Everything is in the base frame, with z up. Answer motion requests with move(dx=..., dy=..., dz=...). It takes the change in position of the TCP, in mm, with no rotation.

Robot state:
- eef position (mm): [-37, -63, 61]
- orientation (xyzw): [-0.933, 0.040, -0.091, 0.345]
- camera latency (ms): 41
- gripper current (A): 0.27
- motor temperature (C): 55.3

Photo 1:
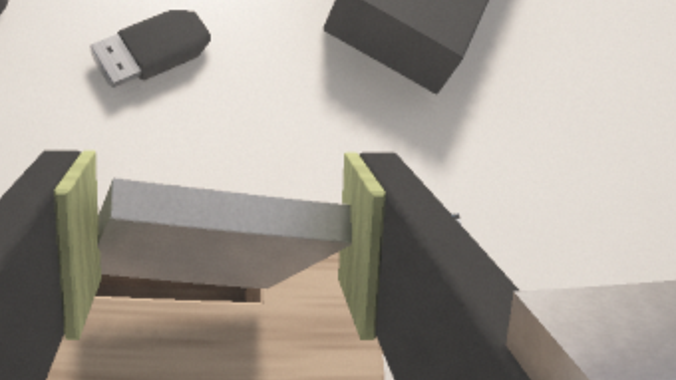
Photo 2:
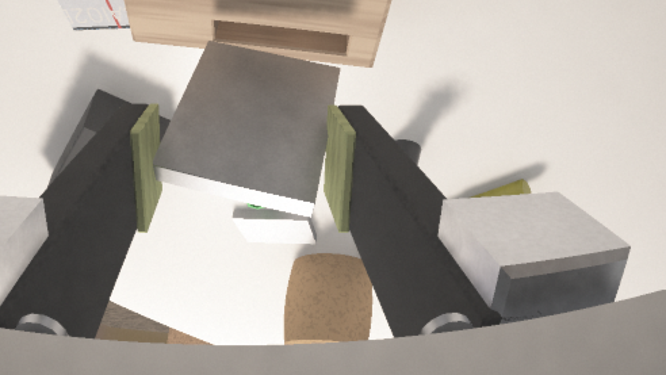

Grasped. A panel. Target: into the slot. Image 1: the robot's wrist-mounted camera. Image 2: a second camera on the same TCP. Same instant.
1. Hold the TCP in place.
move(dx=0, dy=0, dz=0)
